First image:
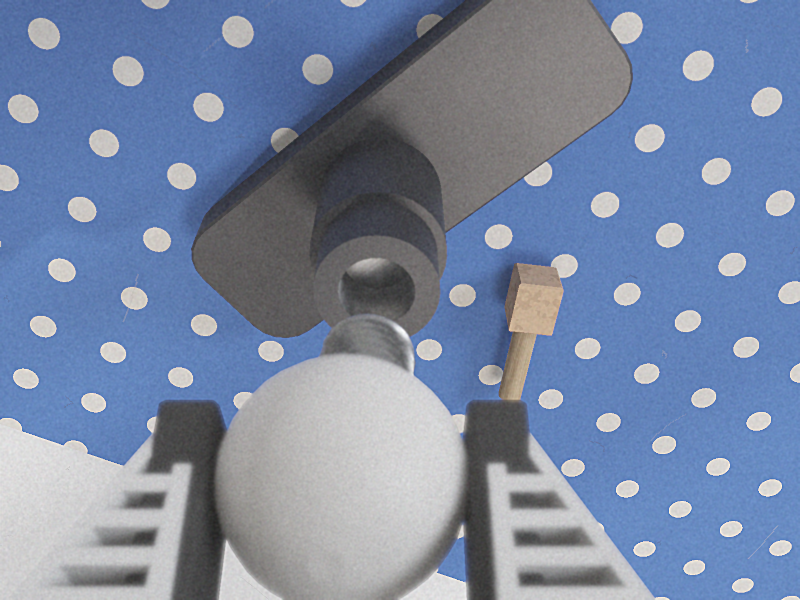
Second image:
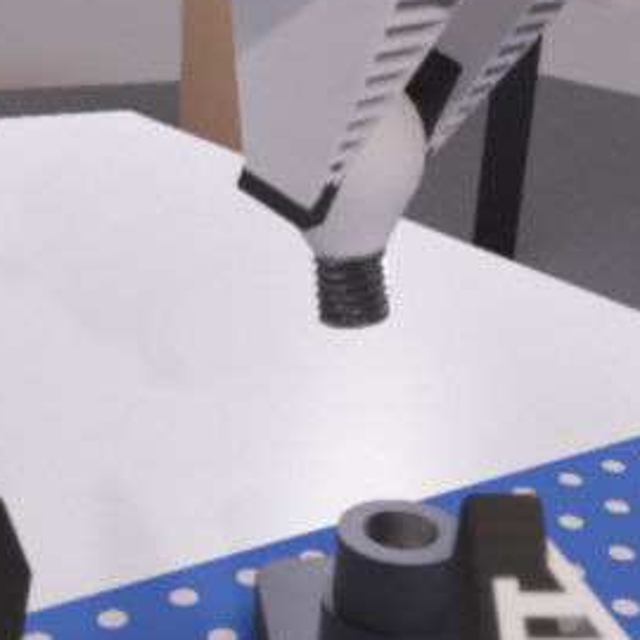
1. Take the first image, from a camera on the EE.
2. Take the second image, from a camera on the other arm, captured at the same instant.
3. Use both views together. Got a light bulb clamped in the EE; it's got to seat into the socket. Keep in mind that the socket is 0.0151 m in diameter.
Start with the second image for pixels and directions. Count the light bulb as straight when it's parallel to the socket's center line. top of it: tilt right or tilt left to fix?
right
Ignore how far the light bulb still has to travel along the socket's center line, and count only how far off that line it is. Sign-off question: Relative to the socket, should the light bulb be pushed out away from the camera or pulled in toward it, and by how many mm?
In toward the camera, 5.7 mm
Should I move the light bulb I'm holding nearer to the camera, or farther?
I should move it nearer.
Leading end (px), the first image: x=369, y=354
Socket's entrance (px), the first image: x=376, y=292
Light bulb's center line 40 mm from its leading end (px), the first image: x=333, y=529
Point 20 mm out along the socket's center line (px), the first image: x=374, y=351
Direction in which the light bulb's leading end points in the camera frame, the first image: [0.06, -0.41, 0.91]
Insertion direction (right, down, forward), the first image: [0.00, -0.52, 0.85]
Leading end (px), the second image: x=353, y=317
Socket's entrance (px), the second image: x=400, y=529
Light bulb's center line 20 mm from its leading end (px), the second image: x=346, y=212
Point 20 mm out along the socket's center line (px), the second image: x=410, y=436
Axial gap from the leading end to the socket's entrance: 40.4 mm
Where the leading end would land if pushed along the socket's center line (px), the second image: x=338, y=509
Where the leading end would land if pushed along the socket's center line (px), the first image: x=375, y=229
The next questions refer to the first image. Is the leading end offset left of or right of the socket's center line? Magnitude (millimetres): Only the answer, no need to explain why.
Left, 0.8 mm
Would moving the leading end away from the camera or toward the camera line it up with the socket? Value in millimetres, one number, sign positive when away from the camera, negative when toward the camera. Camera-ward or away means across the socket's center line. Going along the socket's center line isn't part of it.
13.6
